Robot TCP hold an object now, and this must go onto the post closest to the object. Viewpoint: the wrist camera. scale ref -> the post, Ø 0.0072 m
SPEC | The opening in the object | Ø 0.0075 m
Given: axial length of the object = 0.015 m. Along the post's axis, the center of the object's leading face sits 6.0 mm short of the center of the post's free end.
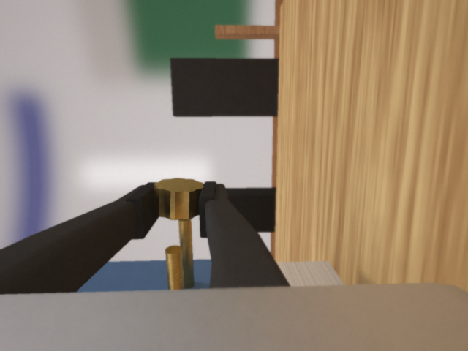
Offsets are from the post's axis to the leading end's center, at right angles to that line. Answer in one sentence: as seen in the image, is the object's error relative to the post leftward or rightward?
Its error is leftward.
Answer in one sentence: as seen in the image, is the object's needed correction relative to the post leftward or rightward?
Its needed correction is rightward.
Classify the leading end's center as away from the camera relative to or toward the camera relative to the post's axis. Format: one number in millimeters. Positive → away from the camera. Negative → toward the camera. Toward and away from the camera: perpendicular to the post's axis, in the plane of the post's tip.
-2.5
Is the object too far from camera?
No
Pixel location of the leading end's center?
[179, 210]
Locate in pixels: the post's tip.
[184, 218]
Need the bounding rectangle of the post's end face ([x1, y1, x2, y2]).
[178, 216, 191, 221]
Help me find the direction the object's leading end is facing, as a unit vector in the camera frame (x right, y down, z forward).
[-0.08, 0.97, 0.24]
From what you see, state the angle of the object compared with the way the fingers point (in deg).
87 deg
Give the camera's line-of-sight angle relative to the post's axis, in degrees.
67 deg
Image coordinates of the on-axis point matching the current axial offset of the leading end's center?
[184, 208]
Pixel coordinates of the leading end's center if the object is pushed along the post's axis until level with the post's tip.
[179, 220]
